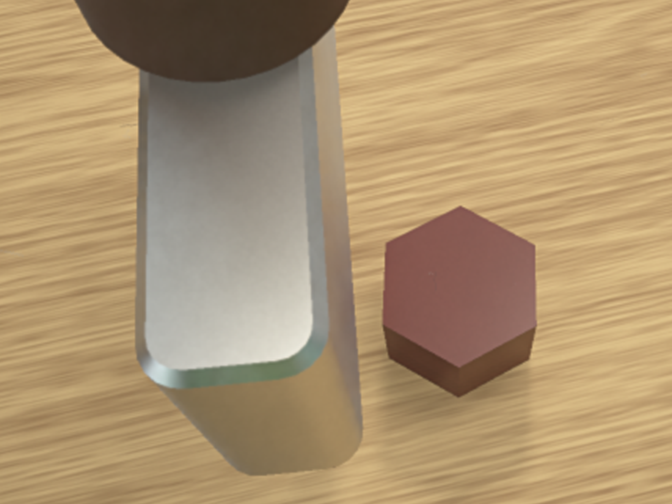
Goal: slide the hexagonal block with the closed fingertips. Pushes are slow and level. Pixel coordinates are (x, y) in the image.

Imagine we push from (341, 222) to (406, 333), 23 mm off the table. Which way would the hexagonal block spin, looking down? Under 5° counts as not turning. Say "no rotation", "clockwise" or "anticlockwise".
anticlockwise
